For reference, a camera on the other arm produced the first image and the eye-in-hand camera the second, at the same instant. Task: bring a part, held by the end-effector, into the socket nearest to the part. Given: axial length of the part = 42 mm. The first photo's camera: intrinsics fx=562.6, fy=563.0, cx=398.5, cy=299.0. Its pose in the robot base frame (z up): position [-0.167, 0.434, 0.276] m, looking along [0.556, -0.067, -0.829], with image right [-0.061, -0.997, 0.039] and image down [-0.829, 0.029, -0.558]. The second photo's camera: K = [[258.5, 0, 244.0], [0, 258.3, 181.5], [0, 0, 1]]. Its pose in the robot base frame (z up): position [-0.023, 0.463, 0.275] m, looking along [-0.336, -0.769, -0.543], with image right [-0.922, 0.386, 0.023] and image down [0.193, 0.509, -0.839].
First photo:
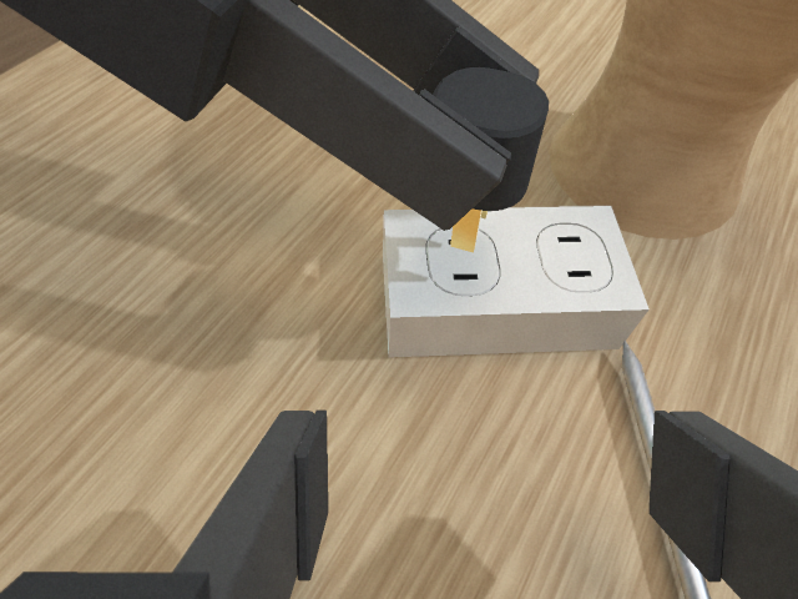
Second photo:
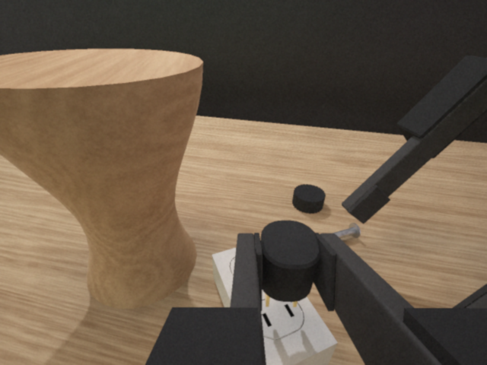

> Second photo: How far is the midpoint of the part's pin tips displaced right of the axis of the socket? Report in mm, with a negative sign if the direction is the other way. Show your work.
Lower end at [280, 300], socket at [278, 315]
Gap along the axis ≈ 11.8 mm
Pushed straight in, it lands at [277, 314]
Its miss has a component of 0.4 px left
Scale that way ≈ 2.06 px/mm
Offset = 0.4 / 2.06 = 0.2 mm
So: -0.2

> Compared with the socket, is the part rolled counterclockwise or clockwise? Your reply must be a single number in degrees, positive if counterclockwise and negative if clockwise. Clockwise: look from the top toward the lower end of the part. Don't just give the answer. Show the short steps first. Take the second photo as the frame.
Across its lower end, its midline runs from [265, 300] to [295, 301]
Matched to the socket, that would run from [266, 306] to [293, 295]
So it's rolled about 23° clockwise
So: -23

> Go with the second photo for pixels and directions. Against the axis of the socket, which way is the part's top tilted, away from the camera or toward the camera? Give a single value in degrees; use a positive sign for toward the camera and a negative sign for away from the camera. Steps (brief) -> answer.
If it were straight, the part would be seen about 33° from end-on
It's seen about 31° from end-on
Its top leans 33 - 31 = 2° toward the camera, so its lower end points away from the camera
So: +2

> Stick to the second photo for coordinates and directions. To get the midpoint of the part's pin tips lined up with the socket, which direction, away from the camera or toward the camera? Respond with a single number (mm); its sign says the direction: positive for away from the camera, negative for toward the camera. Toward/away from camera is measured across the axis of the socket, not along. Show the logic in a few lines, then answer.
The second photo: lower end at [280, 300], socket at [278, 315]
The first photo: lower end at [468, 231], socket at [462, 259]
Let g be the gap along the axis, d the offset away from the second photo's camera, and s the offset to the right in the second photo
s ≈ -0.2 mm
In the second photo it looks 6.1 mm out along the axis: 0.51 g + 0.86 d = 6.1
In the first photo it looks 7.6 mm out along the axis: 0.63 g - 0.28 d - 0.72 s = 7.6
Solving: g = 11.9 mm, d = 0.1 mm
So: -0.1
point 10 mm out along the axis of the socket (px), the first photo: [467, 236]
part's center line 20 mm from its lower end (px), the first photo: [478, 175]
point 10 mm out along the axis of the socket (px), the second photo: [280, 303]
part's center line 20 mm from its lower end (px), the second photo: [284, 275]
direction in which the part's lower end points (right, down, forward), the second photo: [-0.01, 0.82, 0.57]
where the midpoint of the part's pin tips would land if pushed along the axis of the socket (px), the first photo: [463, 258]

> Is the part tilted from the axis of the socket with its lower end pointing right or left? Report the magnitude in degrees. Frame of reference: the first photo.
2 degrees right

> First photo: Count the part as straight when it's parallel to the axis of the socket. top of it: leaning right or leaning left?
left
